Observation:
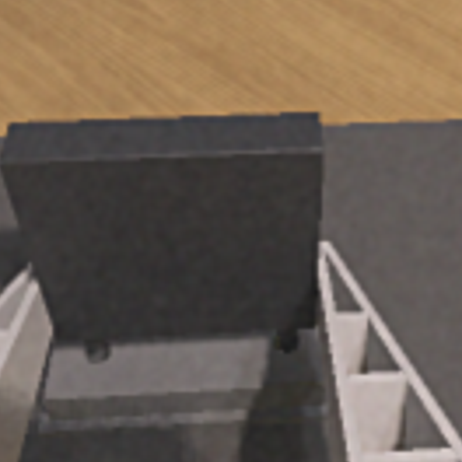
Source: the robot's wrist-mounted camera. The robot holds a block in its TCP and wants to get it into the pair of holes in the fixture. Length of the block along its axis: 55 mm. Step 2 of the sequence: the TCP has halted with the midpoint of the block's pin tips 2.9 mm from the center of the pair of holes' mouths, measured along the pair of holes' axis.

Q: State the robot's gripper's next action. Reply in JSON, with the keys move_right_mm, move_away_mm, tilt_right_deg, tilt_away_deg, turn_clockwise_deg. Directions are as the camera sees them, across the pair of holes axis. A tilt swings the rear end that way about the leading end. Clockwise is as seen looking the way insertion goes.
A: {"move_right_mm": 0.0, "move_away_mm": 0.0, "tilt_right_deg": 0, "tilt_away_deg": 0, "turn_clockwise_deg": 0}
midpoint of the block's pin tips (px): (191,337)
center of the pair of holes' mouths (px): (193,346)
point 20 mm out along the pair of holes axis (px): (184,285)
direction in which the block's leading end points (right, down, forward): [-0.02, 0.75, 0.66]
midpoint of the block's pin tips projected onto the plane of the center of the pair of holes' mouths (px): (193,346)
